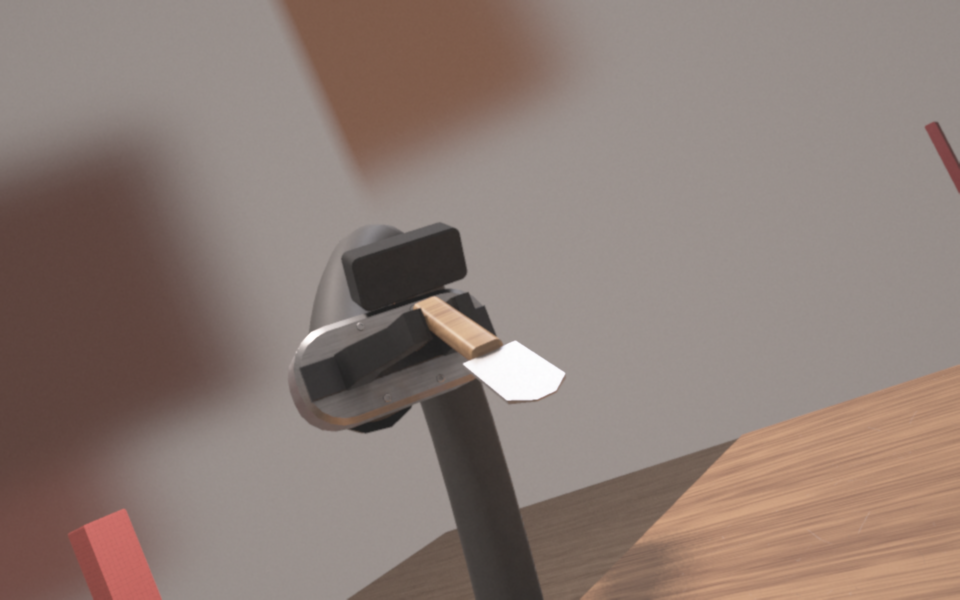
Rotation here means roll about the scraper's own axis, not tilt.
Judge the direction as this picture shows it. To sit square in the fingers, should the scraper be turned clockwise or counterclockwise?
Clockwise

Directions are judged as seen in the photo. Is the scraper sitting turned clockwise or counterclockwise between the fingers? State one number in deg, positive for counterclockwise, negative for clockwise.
6

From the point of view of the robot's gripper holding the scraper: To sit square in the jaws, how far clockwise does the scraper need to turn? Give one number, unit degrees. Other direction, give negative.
-6
